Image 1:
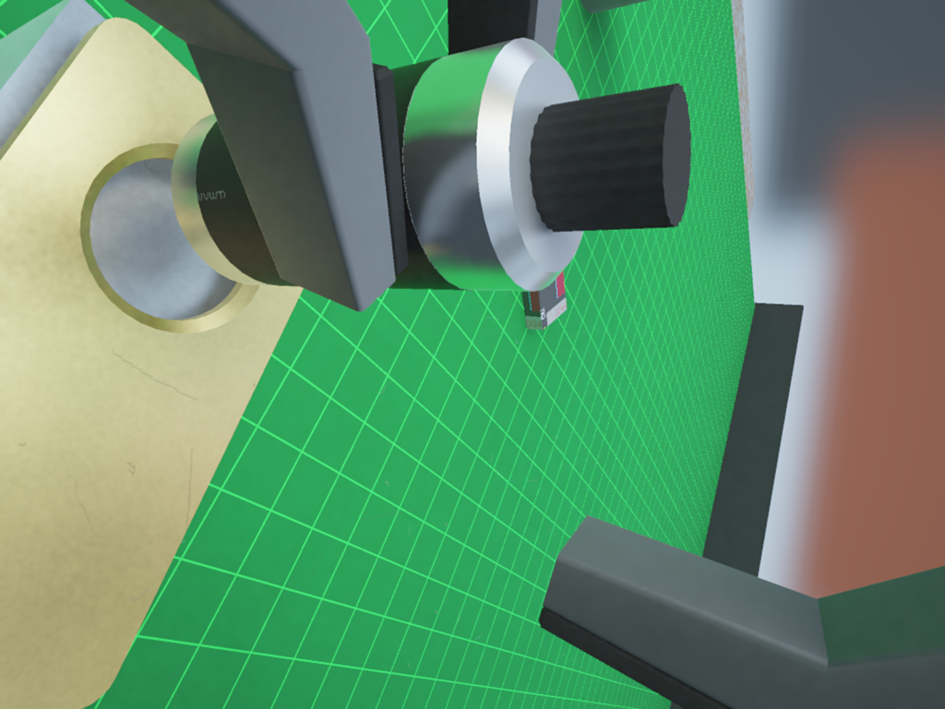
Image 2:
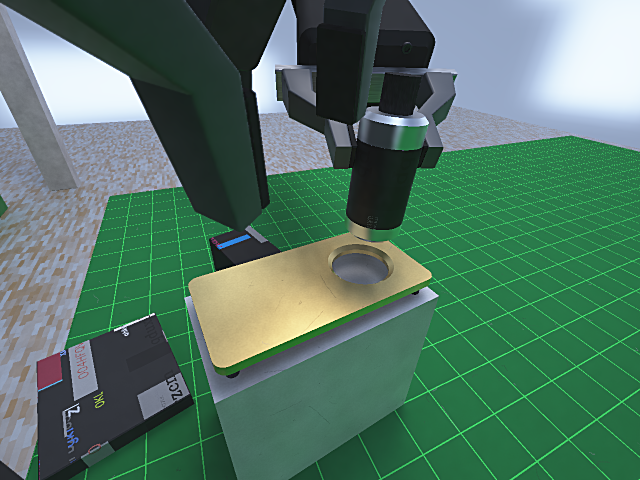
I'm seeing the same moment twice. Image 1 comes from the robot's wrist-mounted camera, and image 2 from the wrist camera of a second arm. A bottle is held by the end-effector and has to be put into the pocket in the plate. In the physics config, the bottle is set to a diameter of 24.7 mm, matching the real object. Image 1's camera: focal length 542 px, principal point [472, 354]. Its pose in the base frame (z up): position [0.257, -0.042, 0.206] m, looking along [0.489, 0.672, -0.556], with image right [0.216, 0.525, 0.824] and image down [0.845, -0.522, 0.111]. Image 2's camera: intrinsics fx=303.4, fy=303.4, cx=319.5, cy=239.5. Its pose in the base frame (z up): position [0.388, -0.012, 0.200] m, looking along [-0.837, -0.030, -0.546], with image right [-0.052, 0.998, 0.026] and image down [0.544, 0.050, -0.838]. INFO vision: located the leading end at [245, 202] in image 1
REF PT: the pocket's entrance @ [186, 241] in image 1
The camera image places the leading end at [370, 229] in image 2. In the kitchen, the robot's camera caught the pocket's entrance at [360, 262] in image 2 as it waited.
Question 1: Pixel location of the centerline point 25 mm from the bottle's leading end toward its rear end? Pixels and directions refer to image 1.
[371, 189]
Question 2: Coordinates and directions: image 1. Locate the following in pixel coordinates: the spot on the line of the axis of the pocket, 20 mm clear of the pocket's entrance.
[260, 240]
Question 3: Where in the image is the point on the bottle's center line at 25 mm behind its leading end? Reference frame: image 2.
[381, 177]
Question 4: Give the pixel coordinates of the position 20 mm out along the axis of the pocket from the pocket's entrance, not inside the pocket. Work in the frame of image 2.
[365, 225]
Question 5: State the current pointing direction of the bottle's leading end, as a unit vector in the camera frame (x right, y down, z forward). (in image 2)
[-0.09, 0.83, 0.55]
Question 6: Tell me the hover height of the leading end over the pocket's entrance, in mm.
15.0
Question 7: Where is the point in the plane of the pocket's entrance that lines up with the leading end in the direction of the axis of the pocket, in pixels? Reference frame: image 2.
[367, 256]
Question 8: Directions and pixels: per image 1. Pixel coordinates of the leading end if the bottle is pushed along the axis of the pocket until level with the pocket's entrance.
[191, 206]
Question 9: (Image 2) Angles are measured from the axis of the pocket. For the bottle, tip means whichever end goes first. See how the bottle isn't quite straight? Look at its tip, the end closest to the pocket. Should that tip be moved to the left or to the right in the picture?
Right
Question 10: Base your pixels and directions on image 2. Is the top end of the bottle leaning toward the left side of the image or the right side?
Right side
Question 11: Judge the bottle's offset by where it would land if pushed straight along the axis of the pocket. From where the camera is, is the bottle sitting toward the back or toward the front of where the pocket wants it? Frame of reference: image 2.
back
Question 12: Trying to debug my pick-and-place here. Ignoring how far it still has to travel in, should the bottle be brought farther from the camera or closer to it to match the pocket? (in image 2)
Closer
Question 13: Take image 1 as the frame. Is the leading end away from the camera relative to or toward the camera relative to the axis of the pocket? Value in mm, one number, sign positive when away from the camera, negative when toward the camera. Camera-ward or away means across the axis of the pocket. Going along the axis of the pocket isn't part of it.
1.8
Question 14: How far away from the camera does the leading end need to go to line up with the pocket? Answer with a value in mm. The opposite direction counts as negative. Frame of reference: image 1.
-1.8
